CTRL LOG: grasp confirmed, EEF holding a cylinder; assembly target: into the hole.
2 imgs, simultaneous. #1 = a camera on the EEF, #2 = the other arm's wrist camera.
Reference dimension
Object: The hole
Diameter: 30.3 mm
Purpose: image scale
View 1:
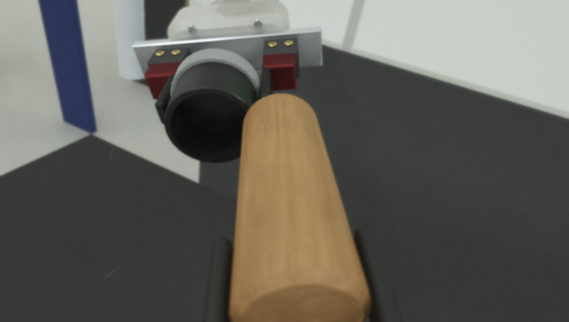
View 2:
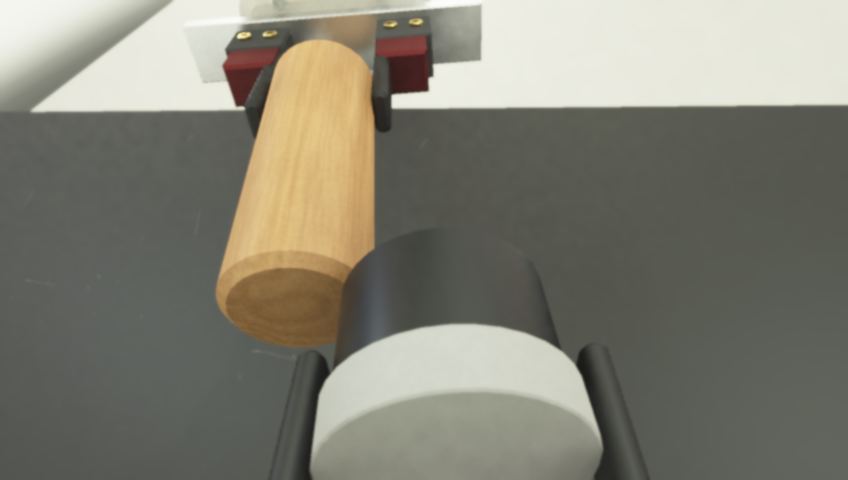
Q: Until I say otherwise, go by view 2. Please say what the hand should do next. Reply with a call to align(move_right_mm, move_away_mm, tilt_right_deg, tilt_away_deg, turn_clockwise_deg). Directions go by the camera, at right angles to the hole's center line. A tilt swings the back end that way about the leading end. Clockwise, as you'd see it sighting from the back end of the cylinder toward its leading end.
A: align(25.6, -5.0, 2, 6, 0)

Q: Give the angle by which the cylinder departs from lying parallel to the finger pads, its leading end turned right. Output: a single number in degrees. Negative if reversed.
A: +0.9
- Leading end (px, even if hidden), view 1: (280,125)
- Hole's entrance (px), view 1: (211,128)
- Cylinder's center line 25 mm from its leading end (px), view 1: (284,163)
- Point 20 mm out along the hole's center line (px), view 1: (205,163)
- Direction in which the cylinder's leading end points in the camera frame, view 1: [-0.07, -0.56, 0.82]
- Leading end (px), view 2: (295,311)
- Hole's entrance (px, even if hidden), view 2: (441,303)
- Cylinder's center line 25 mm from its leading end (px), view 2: (308,214)
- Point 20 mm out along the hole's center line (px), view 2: (435,231)
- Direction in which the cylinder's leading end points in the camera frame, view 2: [0.07, 0.72, -0.69]
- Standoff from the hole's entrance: 1 mm
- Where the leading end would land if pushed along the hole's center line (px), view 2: (294,317)
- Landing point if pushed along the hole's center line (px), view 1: (280,123)

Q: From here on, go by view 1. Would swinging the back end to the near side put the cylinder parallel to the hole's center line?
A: No
